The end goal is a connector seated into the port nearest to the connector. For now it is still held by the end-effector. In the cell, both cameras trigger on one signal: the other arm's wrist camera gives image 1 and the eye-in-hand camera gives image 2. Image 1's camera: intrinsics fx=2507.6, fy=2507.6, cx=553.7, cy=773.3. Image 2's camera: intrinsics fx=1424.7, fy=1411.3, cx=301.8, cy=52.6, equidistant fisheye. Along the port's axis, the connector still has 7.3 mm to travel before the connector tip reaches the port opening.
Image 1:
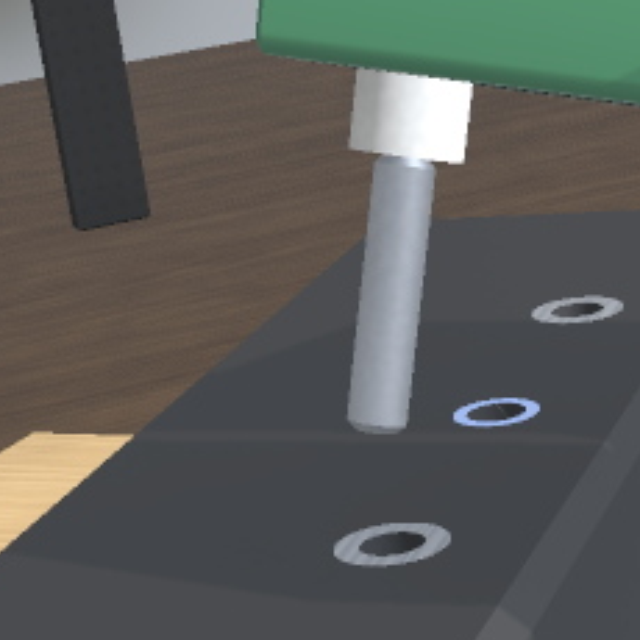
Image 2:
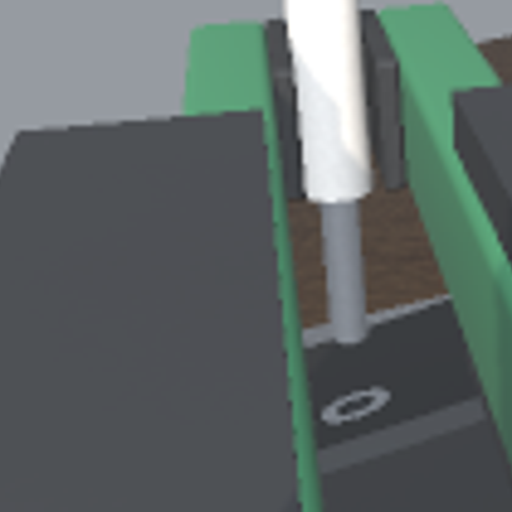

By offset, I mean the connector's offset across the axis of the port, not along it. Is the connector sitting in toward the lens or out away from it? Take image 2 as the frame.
out
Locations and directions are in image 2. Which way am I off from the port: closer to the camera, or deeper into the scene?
Deeper into the scene.
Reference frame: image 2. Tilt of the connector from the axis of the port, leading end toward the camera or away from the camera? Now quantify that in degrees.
Away, 11°
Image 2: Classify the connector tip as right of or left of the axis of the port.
Right
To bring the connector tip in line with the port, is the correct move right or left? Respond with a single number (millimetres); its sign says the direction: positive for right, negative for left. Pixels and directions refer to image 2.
-2
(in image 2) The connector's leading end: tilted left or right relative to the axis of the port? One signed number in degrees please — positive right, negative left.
-13
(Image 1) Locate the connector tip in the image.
(375, 430)
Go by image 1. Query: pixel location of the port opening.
(392, 544)
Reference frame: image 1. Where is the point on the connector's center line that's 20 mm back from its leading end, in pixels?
(409, 124)
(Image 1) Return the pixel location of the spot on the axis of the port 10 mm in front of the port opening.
(372, 401)
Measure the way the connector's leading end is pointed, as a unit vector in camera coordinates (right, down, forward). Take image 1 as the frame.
[-0.13, 0.96, 0.25]
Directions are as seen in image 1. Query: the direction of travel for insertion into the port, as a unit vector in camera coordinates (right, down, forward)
[0.10, 0.90, 0.43]
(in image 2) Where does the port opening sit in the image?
(355, 405)
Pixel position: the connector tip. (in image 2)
(350, 339)
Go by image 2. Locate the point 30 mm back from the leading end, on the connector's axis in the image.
(328, 81)
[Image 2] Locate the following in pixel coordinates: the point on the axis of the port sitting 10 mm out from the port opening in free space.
(326, 325)
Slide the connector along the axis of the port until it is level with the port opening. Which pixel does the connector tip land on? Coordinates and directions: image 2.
(371, 398)
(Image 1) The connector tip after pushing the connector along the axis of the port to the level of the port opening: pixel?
(389, 534)
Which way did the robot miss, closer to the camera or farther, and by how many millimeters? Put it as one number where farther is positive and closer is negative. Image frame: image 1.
+2 mm
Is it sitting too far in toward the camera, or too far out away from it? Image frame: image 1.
Too far out away from it
